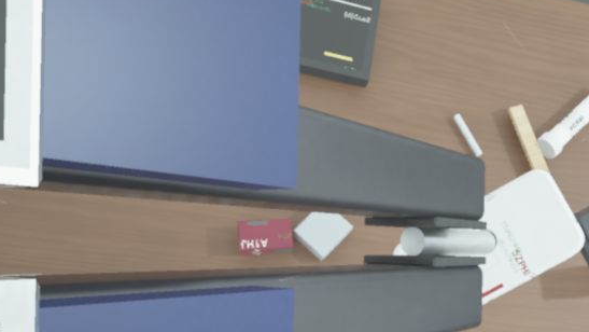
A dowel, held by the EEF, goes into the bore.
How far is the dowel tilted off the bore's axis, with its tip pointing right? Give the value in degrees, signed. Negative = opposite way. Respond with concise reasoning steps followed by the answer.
Tip at (484, 243)
20 mm back along its center line: (436, 242)
If it were straight, that would be at (476, 235)
The difference has a component of 40.8 px left
At about 5.56 px/mm, that's 40.8 / 5.56 = 7.3 mm
Its rear end leans asin(7.3 / 20) = 21° that way, so its tip points right
Final answer: 21
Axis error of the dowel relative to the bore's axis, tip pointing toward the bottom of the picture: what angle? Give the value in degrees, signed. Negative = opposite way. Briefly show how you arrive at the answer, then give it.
Tip at (484, 243)
20 mm back along its center line: (436, 242)
If it were straight, that would be at (476, 235)
The difference has a component of 5.7 px toward the bottom of the picture
At about 5.59 px/mm, that's 5.7 / 5.59 = 1.0 mm
Its rear end leans asin(1.0 / 20) = 3° that way, so its tip points toward the top of the picture
Final answer: -3
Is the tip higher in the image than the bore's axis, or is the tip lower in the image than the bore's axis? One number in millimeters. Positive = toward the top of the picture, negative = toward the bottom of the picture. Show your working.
Tip at (484, 243), bore at (484, 241)
Gap along the axis ≈ 10.9 mm
Pushed straight in, it lands at (488, 246)
Its miss has a component of 5.4 px toward the bottom of the picture
Scale that way ≈ 4.4 px/mm
Offset = 5.4 / 4.4 = 1.2 mm
Final answer: -1.2
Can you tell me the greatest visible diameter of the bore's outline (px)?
25 px
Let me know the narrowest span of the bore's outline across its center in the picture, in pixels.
24 px
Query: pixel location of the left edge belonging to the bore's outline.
(472, 241)
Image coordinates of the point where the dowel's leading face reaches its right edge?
(495, 242)
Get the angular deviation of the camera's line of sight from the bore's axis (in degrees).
6°
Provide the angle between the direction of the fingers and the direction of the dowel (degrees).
0°
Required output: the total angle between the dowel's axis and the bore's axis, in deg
22°
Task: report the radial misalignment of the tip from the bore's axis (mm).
1.5 mm
